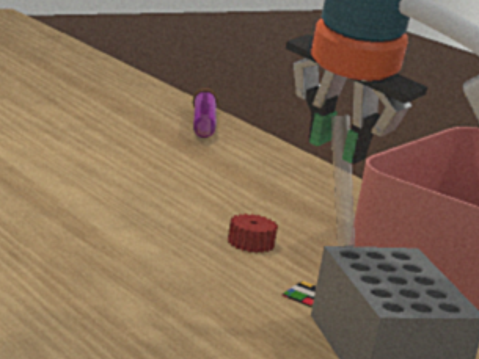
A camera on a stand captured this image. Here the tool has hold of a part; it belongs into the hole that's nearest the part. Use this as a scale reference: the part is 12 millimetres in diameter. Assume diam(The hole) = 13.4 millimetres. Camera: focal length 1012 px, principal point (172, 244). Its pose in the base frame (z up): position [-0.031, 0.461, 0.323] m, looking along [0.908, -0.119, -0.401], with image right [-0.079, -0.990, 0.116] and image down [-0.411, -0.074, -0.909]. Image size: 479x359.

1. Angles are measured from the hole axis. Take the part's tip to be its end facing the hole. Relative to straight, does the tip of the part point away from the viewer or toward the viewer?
toward
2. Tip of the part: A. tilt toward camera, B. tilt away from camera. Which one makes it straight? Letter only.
B
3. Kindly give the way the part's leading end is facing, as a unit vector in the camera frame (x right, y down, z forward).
[0.07, 0.99, 0.10]
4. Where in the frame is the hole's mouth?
(350, 254)
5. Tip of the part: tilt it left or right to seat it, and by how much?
Left by 14°
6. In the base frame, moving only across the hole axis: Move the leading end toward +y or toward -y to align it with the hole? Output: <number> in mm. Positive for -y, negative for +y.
3.9
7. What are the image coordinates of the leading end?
(346, 246)
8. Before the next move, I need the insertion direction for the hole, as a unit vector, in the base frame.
[0.00, 0.00, -1.00]
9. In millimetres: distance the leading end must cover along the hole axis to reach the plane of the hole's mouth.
5.9 mm
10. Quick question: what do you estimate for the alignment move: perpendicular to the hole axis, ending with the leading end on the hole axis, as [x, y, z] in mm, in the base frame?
[0.5, -3.9, 0.0]
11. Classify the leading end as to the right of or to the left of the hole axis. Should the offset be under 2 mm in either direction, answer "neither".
left
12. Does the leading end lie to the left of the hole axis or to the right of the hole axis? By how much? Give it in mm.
left, 3.5 mm
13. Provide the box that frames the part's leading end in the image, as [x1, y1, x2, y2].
[338, 245, 354, 247]
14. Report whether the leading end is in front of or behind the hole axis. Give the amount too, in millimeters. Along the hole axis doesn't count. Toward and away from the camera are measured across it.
Hard to tell from this view: somewhere between 9.0 mm in front and 3.0 mm behind. I'd look again from closer, or from another side.
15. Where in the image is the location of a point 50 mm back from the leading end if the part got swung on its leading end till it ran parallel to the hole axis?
(360, 177)
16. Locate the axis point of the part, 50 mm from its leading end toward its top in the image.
(342, 172)
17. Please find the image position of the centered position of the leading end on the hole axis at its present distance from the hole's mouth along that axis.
(351, 246)
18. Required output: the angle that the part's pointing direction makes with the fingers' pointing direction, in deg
30 deg
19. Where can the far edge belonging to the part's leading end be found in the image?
(347, 245)
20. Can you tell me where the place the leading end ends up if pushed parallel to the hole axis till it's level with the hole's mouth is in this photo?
(344, 254)
